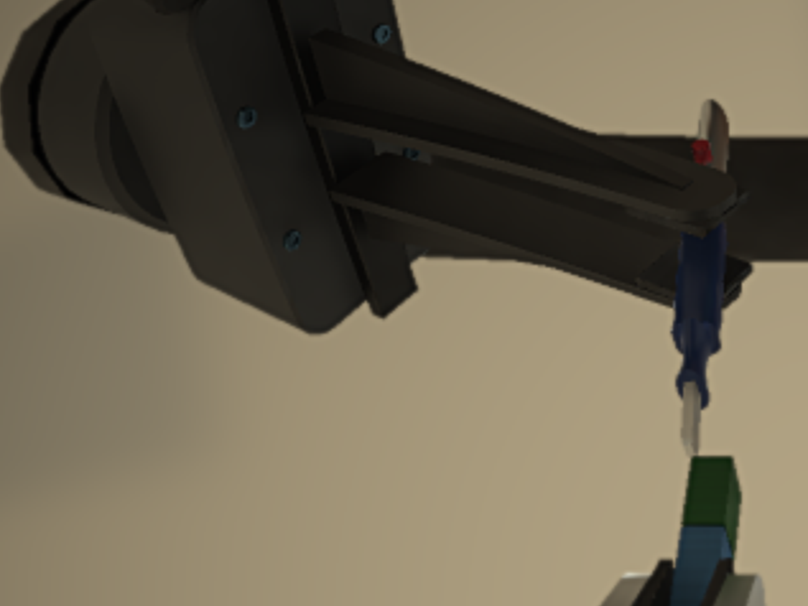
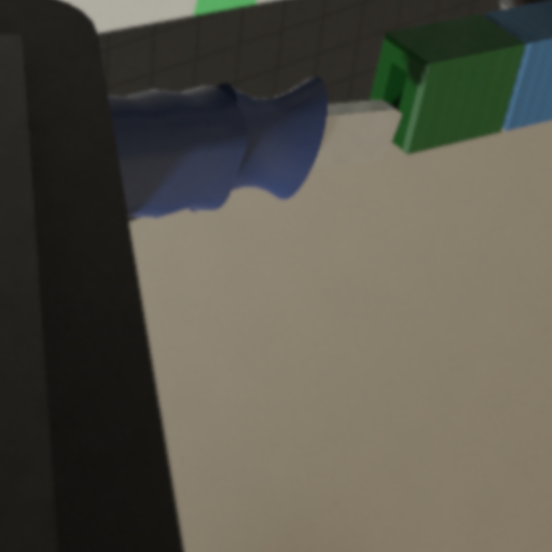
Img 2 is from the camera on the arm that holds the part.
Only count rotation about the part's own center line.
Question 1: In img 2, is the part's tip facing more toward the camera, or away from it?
Away
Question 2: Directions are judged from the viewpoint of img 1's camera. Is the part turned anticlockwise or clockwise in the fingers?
Anticlockwise
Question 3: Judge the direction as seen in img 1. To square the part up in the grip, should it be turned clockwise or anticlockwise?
Clockwise
